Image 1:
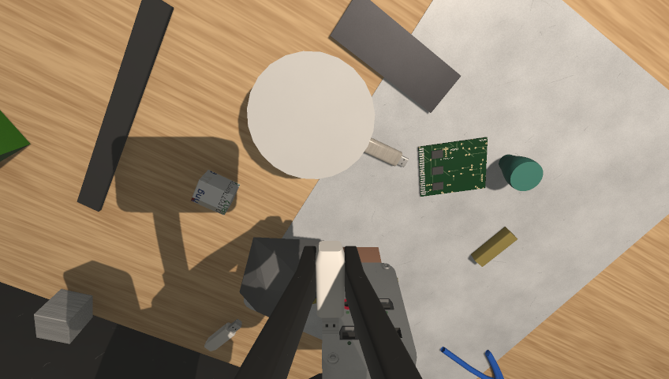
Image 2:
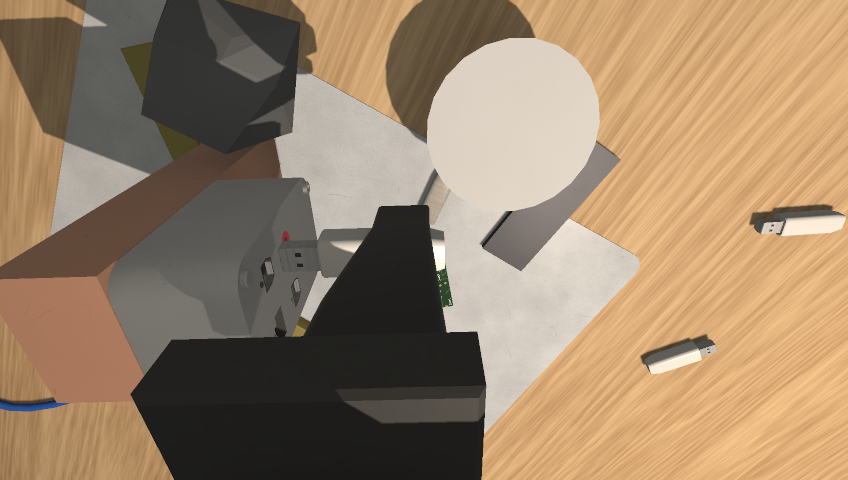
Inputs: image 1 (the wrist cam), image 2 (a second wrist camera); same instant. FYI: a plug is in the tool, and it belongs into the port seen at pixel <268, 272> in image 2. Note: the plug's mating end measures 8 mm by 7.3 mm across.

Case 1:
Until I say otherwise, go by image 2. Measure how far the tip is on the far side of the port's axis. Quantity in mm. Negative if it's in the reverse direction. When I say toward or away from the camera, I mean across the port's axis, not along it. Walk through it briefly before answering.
Image 2: tip at [283, 254], port at [268, 272]
Image 1: tip at [330, 328], port at [348, 332]
Let g be the gap along the axis, d the offset away from image 2's camera, and s the offset downward in image 2
s ≈ -5.6 mm
In image 2 it looks 4.4 mm out along the axis: 0.93 g + 0.36 d + 0.01 s = 4.4
In image 1 it looks -9.1 mm across the axis (right is positive): 0.46 d + 0.89 s = -9.1
Solving: g = 8.3 mm, d = -8.9 mm
Answer: -8.9
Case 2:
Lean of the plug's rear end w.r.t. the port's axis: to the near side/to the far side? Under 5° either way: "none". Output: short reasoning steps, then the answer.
If it were straight, the plug would be seen about 71° from end-on
It's seen about 71° from end-on
Its rear end leans 71 - 71 = 0°
Answer: none
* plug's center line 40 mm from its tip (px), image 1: [330, 262]
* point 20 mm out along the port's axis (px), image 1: [349, 303]
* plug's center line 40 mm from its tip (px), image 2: [414, 250]
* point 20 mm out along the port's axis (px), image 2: [329, 271]
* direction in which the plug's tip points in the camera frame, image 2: [-1.00, 0.03, 0.02]
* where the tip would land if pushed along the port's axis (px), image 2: [256, 255]
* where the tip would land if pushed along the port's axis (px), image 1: [330, 340]
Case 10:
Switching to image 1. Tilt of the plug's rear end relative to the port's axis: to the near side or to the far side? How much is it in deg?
0°
